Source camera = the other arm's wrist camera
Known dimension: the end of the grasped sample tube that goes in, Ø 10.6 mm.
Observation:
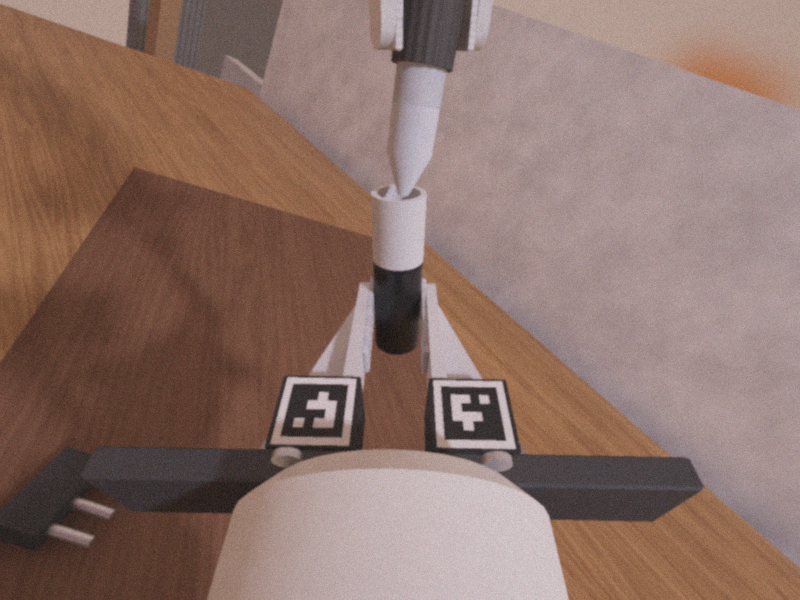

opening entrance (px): (398, 192)
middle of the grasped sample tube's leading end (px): (402, 194)
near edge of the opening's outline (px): (398, 200)
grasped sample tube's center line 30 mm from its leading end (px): (424, 50)
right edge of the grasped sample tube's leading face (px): (408, 195)
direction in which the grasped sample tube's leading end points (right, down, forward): [-0.15, 0.89, 0.43]
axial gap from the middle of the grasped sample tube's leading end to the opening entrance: 1 mm
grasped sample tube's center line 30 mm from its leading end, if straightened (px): (405, 46)
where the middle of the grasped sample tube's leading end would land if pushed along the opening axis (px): (402, 197)
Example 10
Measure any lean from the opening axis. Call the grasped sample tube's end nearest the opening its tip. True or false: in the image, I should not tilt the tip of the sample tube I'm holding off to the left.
True
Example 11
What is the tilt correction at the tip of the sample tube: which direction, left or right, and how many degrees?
Right, 8°
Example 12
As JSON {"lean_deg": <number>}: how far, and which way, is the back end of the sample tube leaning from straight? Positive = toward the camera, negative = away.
{"lean_deg": -8}
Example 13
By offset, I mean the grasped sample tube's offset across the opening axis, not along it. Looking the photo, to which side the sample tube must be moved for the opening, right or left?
Left
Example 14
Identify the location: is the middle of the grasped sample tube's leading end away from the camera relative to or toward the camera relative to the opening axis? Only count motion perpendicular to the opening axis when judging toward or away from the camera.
toward
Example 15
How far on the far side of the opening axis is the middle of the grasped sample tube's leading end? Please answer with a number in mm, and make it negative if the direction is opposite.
-4
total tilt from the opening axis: 11°
